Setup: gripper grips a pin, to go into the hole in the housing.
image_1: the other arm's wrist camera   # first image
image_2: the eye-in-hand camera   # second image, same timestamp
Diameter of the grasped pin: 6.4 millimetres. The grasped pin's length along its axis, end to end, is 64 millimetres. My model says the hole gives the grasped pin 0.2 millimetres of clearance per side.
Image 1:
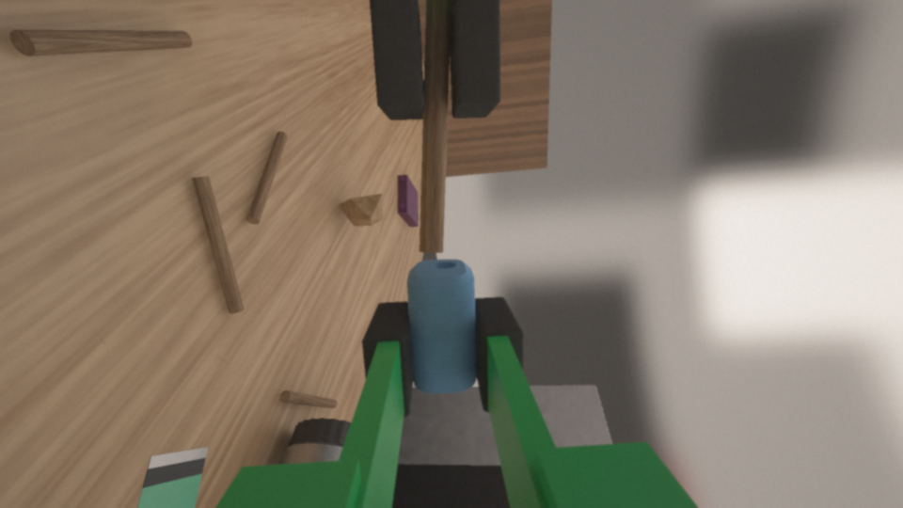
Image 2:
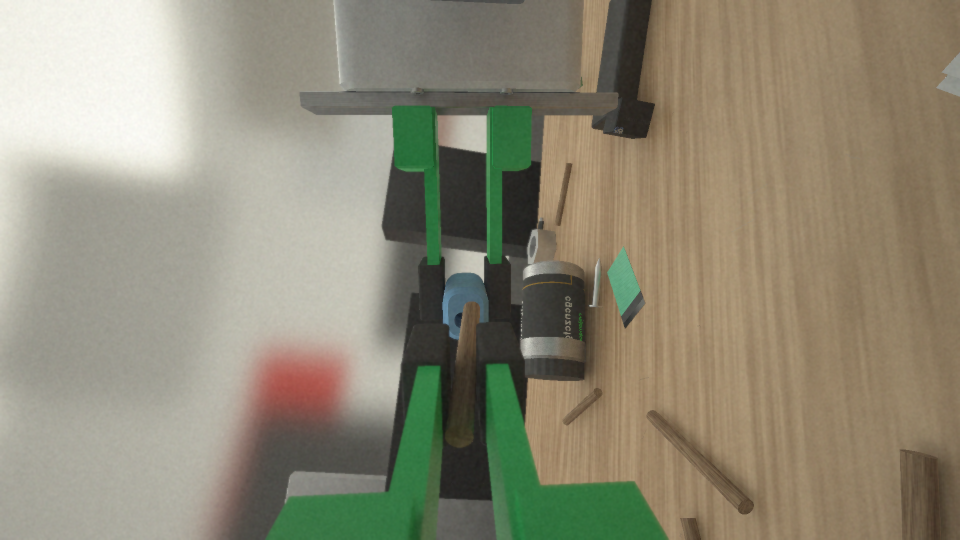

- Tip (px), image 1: [431, 252]
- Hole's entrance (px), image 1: [444, 265]
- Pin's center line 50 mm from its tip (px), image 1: [437, 57]
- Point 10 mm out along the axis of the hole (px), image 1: [443, 230]
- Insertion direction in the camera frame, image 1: [0.03, 0.97, 0.25]
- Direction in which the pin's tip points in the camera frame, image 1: [-0.03, 1.00, 0.07]
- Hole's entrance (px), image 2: [462, 320]
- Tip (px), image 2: [471, 308]
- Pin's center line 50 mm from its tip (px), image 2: [463, 395]
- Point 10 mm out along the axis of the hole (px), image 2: [462, 328]
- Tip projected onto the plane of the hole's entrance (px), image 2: [471, 304]
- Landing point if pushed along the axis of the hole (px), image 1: [432, 272]

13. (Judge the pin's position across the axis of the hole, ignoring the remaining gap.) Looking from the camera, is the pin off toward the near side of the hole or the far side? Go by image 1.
Near side

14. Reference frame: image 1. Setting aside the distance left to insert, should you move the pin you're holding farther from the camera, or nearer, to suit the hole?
Farther

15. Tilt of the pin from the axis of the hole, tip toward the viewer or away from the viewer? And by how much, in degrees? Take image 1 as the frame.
Toward, 10°

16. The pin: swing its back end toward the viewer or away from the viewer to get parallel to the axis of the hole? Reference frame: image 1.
Toward

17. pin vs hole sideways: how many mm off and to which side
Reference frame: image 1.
3.6 mm, left

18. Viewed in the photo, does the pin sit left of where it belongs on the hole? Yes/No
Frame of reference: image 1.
Yes

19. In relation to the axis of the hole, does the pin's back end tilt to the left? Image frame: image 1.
No

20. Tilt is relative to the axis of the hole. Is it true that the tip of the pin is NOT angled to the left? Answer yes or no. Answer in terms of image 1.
no

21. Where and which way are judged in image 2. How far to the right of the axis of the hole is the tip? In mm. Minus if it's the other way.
3.8

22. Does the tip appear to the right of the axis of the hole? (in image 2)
Yes
